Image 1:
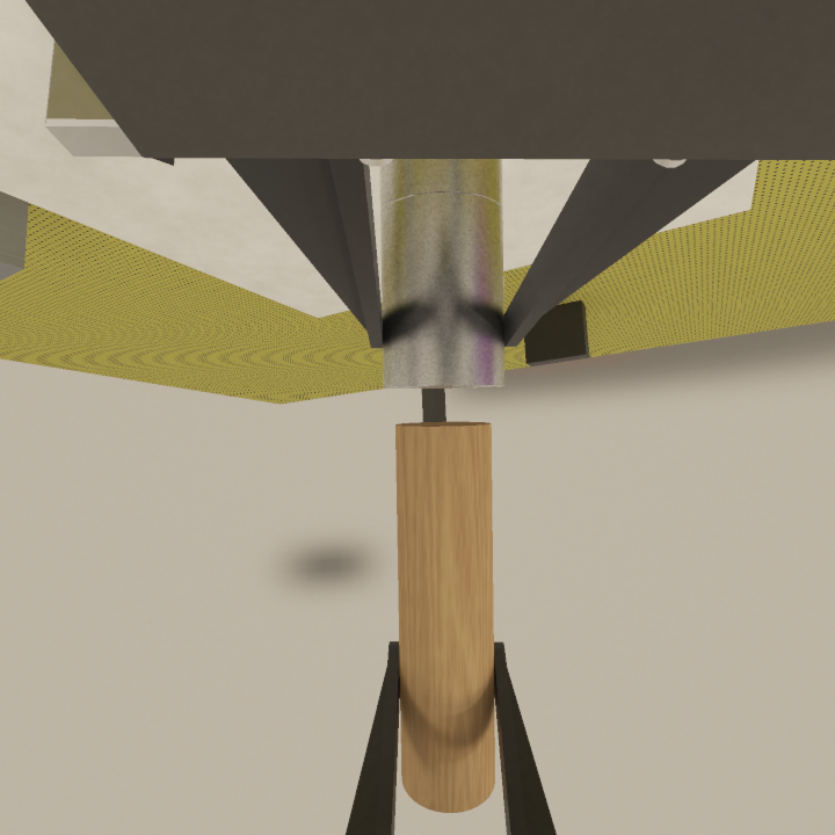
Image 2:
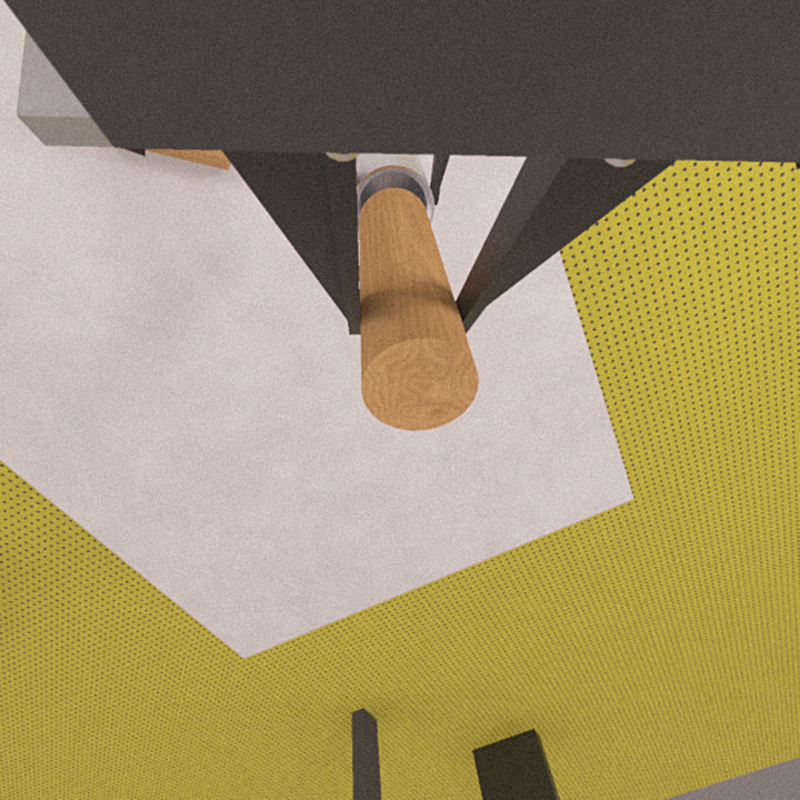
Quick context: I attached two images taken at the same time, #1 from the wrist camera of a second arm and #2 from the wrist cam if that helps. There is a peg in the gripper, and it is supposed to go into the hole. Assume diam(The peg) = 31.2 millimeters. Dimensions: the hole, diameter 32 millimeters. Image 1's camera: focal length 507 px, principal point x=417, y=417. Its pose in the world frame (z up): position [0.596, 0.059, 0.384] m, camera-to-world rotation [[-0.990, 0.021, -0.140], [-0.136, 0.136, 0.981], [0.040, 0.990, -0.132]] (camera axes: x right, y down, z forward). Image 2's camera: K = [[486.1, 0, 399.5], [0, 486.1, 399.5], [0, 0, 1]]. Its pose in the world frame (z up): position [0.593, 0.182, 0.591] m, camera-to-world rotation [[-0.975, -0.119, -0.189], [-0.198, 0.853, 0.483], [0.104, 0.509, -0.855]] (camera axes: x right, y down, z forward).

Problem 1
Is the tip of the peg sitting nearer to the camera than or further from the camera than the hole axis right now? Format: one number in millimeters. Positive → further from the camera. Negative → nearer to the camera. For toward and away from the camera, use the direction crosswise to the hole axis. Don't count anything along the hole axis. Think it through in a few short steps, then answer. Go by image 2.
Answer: Image 2: tip at x=393, y=224, hole at x=393, y=209
Image 1: tip at x=443, y=423, hole at x=443, y=387
Let g be the gap along the axis, d the offset away from image 2's camera, and s the offset to the right in image 2
s ≈ -0.8 mm
In image 2 it looks 6.0 mm out along the axis: 0.33 g + 0.95 d = 6.0
In image 1 it looks 12.0 mm out along the axis: 1.0 g + 0.02 d = 12.0
Solving: g = 12.0 mm, d = 2.2 mm
Answer: +2.2

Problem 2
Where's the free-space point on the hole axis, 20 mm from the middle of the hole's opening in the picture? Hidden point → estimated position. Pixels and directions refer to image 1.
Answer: x=444, y=449

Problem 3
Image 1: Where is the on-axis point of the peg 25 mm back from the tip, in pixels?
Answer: x=444, y=500

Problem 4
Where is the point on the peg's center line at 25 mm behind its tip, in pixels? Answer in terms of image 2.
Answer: x=397, y=246

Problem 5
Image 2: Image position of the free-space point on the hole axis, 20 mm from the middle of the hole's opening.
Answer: x=395, y=225

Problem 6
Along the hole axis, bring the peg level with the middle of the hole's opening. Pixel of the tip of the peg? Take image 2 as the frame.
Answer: x=392, y=214

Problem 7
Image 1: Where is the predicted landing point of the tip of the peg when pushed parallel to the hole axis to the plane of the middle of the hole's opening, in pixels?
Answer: x=442, y=387
